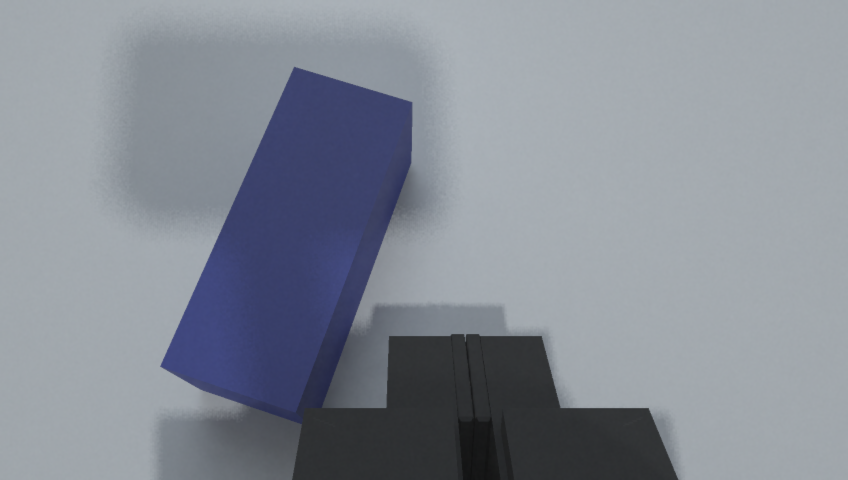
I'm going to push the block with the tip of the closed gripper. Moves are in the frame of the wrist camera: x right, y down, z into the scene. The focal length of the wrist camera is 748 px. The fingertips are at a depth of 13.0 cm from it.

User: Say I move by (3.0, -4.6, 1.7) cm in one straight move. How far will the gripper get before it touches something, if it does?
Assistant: All the way

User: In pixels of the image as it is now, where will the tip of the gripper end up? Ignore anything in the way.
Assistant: (612, 129)

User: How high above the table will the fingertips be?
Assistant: 1.5 cm
